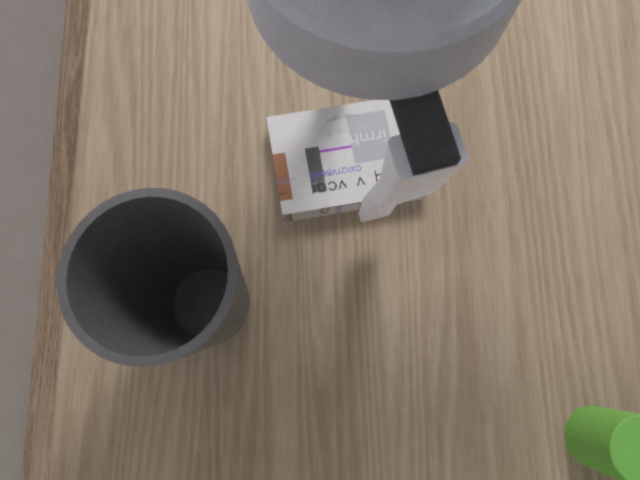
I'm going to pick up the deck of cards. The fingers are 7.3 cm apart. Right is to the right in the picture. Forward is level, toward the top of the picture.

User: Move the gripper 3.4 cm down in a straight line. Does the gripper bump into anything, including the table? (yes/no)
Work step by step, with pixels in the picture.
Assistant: Path of the gripper's tip: (354, 145) to (350, 167)
Height above the table: 2.9 cm to -0.5 cm
After 3.0 cm, a finger hits the table at (346, 106).
Answer: yes
